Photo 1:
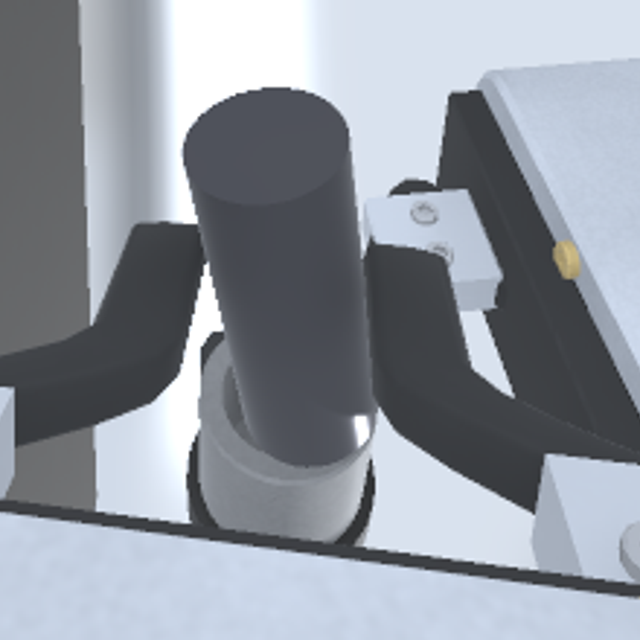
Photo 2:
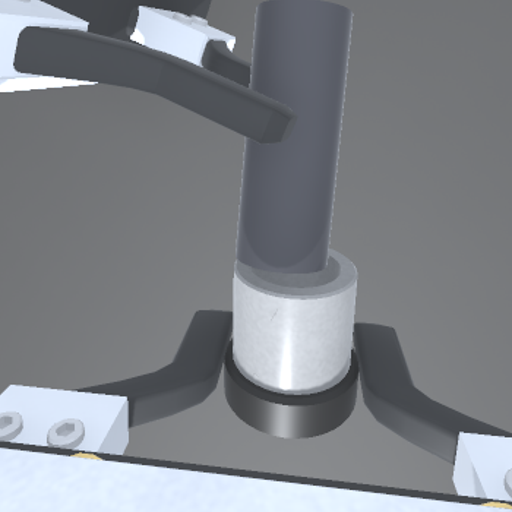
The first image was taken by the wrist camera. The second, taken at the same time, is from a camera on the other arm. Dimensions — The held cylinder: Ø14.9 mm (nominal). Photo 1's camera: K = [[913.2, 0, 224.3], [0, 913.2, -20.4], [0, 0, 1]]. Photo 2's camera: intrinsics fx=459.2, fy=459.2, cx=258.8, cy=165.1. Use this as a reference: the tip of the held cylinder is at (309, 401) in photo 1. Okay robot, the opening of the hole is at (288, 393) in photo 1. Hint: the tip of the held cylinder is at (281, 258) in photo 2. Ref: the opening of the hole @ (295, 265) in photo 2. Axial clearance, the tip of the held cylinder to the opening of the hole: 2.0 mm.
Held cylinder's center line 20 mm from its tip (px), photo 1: (289, 282)
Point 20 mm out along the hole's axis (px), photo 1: (298, 281)
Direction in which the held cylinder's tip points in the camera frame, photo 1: [0.15, 0.83, 0.53]
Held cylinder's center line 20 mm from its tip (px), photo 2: (292, 134)
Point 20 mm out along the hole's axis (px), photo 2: (300, 147)
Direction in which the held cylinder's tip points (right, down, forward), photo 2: [-0.09, 0.99, 0.09]
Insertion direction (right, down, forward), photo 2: [-0.02, 0.97, 0.24]
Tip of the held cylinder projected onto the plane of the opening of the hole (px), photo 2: (280, 269)
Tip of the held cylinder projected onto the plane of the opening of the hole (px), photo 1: (308, 411)
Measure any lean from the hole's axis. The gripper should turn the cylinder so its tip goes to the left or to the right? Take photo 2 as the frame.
So the tip goes to the right.
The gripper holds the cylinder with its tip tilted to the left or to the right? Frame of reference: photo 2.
The tip is tilted to the left.
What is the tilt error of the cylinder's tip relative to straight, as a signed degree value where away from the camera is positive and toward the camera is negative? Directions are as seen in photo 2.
-9°
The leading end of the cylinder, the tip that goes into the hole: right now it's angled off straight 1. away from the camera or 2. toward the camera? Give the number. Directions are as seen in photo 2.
2
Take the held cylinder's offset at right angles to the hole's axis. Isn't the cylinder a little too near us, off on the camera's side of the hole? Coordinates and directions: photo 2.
Yes
